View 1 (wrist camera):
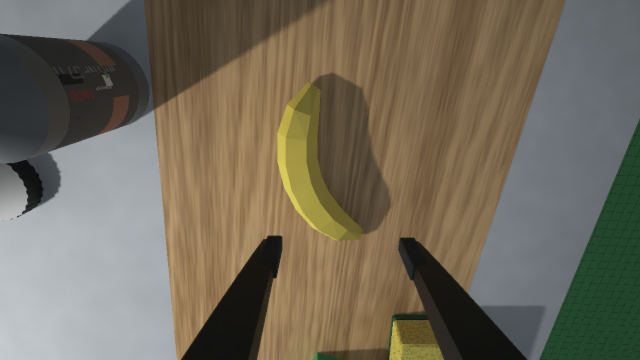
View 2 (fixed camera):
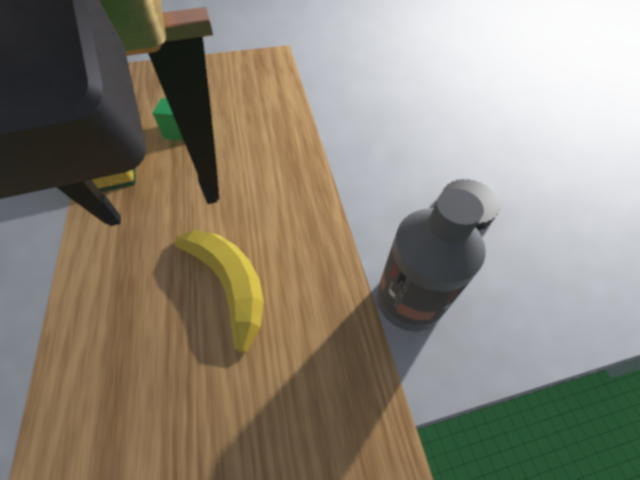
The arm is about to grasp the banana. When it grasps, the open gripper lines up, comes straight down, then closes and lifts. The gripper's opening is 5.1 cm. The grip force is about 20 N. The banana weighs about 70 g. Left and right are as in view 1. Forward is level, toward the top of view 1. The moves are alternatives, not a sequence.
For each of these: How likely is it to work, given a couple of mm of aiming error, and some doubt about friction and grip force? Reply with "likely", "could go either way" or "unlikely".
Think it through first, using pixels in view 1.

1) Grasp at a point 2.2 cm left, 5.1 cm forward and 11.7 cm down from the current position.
Open fingertips: (268, 94) and (338, 95)
Their height above the table: 1.5 cm
Way in: clear.
The fingers overlap it by 0.1 cm from their tips.
They meet a corner or a slope.
That's too steep for friction to hold.
Answer: unlikely

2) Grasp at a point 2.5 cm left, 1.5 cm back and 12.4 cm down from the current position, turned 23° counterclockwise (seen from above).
Open fingertips: (273, 188) and (329, 166)
Their height above the table: 0.8 cm
Way in: clear.
The fingers overlap it by 2.0 cm from their tips.
Width at the pads: 3.2 cm
Once gripped, the pads press on it about 5° from head-on.
Weight: about 70 g
Center of mass: (311, 178), 1.1 cm horizontally from the middle of where it's gripped
The pads can hold that.
Answer: likely
